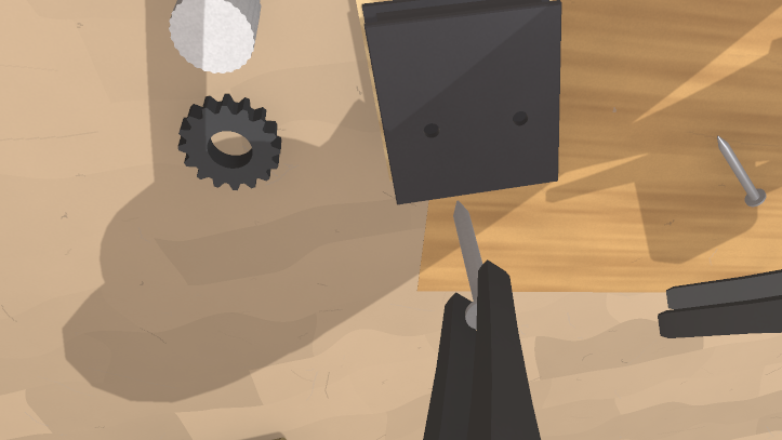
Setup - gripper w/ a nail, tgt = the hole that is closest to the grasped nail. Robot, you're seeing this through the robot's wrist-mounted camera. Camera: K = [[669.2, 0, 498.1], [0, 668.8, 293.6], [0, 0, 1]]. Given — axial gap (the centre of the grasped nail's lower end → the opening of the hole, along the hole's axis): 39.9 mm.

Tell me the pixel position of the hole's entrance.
[431, 130]
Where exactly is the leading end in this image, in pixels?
[457, 201]
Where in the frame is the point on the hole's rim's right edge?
[439, 128]
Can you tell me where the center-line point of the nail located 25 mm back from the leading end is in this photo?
[474, 267]
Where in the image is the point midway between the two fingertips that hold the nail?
[476, 285]
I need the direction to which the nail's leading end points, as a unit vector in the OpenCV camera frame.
[-0.19, -0.67, 0.72]
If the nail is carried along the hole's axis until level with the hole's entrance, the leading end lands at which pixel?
[437, 121]
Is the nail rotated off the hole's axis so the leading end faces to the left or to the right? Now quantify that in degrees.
0°
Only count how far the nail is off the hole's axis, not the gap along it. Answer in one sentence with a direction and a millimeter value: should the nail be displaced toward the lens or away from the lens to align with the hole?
It should be displaced 2.6 mm away from the lens.
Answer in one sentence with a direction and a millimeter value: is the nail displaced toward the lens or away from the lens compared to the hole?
It is displaced 2.6 mm toward the lens.
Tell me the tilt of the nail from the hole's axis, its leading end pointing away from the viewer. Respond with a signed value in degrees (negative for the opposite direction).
0
